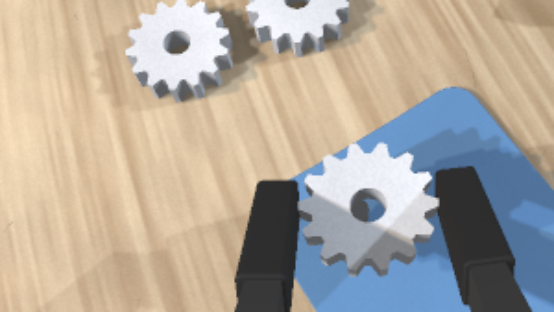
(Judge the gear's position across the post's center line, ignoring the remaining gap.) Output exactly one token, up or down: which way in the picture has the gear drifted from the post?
down
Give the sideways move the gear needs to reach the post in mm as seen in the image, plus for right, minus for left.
-3.0 mm
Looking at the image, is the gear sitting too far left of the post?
No
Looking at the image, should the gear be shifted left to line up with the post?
Yes
